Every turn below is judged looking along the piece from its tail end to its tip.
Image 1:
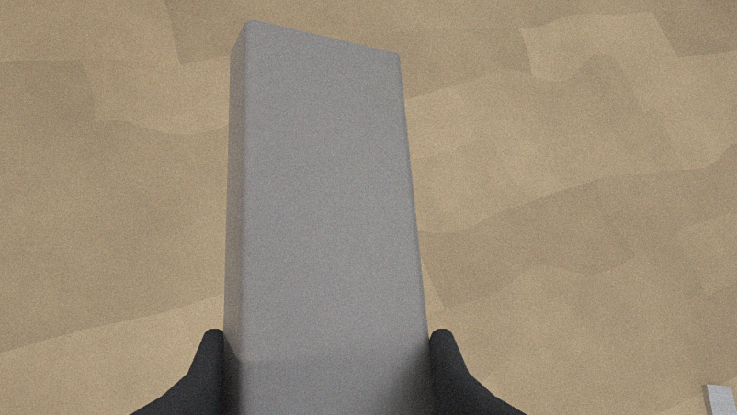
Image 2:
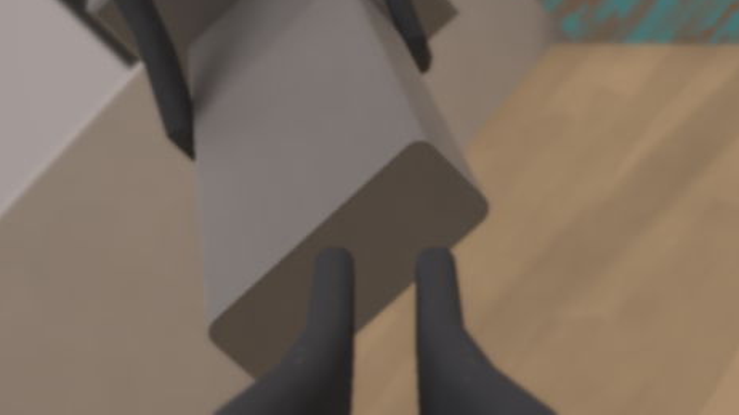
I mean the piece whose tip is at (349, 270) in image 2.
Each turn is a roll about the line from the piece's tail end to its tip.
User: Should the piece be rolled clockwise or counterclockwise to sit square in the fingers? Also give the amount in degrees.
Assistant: 22 degrees counterclockwise
